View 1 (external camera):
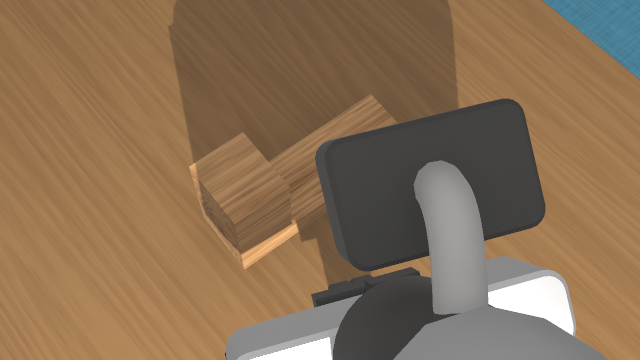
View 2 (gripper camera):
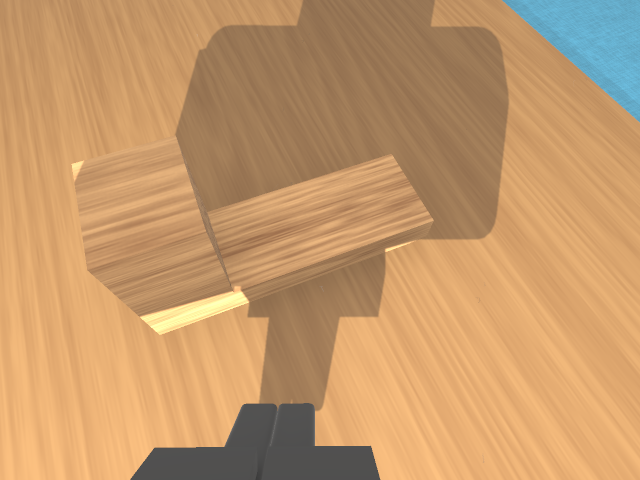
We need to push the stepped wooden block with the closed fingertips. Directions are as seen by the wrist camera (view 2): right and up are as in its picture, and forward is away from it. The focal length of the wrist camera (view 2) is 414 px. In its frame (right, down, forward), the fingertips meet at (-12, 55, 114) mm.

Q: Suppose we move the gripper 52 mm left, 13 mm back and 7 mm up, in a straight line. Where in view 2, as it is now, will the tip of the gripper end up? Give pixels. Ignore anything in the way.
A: (60, 437)

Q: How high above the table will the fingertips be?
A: 29 mm

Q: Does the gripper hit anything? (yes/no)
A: no
